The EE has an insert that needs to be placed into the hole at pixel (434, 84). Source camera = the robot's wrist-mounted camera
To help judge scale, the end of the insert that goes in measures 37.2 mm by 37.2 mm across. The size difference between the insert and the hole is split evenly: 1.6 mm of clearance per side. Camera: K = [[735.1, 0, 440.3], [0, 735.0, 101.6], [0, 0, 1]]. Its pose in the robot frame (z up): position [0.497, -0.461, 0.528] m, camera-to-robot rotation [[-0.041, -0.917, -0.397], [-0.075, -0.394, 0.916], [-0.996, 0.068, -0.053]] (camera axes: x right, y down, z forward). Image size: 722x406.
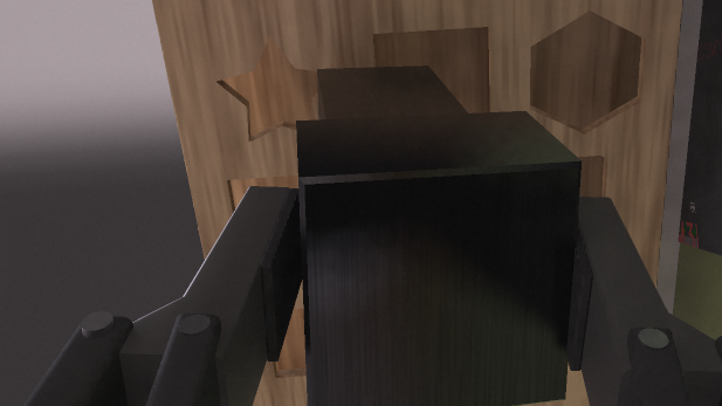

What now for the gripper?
Swing the insert's tail end 7° to the left and 7° away from the viewer, pivoting on its tip. Roll it 4° anticlockwise, as seen from its tail end. Shift the insert 21.8 mm to the right and 6.5 mm toward the viewer. Then guide it straight in.
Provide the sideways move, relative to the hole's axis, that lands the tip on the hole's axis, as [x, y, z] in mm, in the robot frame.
[6.8, 0.0, -21.7]
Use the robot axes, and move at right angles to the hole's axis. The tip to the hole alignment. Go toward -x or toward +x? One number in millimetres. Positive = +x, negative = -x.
6.8
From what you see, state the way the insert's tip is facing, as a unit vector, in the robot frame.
[-0.13, 0.98, 0.13]
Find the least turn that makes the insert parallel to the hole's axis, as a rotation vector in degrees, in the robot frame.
[-7, 0, -7]
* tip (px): (374, 120)
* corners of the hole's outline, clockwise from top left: (372, 34), (490, 26), (491, 132), (381, 140)
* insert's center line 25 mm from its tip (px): (383, 143)
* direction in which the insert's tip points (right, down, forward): [-0.20, -0.26, 0.94]
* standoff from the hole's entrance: 12.0 mm
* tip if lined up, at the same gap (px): (436, 98)
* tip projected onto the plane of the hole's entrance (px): (374, 106)
